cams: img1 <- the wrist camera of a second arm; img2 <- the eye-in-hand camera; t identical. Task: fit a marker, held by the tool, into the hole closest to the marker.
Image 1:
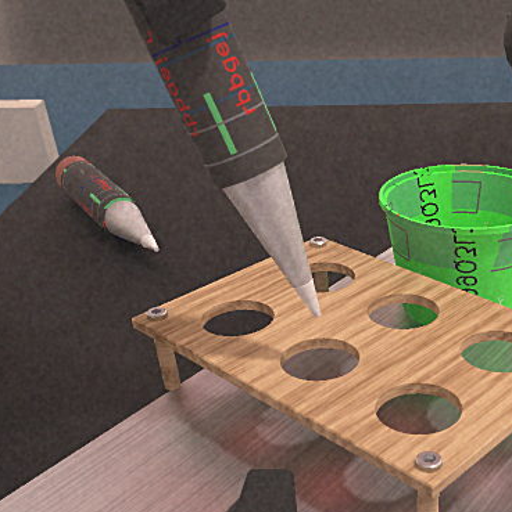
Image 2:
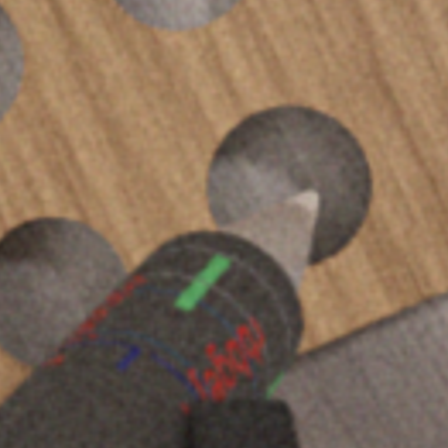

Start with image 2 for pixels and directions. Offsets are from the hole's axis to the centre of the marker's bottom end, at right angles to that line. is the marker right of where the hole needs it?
yes
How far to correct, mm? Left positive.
3.3 mm
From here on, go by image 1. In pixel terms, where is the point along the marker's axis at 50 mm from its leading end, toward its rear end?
(229, 123)
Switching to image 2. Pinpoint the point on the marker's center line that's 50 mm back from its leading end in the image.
(180, 357)
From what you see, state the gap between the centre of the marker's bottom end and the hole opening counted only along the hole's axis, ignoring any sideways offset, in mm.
15.2 mm
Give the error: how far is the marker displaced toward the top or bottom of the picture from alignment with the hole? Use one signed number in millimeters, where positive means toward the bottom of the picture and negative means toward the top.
+0.7 mm
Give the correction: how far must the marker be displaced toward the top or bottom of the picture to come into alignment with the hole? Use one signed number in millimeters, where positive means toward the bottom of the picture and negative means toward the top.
-0.7 mm
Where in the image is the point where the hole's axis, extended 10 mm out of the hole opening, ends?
(285, 190)
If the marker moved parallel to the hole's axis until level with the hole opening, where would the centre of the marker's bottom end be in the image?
(313, 193)
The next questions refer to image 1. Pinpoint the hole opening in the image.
(319, 358)
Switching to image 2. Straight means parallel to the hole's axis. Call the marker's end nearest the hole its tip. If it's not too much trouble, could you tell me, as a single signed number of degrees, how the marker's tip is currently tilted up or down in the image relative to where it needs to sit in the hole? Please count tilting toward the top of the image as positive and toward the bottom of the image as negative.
+16°
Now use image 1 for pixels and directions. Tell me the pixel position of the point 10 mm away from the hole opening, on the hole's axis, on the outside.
(317, 326)
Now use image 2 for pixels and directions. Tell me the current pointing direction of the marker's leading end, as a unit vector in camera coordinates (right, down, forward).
[0.43, -0.35, 0.83]
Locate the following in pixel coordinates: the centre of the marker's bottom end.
(311, 197)
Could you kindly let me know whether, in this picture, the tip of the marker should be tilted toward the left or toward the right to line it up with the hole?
The tip should be tilted toward the left.
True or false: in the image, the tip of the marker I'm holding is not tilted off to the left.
True
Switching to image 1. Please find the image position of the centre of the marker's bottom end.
(317, 315)
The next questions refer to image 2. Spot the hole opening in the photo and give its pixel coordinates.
(288, 188)
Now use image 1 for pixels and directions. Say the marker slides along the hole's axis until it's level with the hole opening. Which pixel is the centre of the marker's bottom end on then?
(321, 365)
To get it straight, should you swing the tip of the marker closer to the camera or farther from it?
farther
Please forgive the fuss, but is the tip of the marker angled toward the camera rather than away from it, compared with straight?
Yes
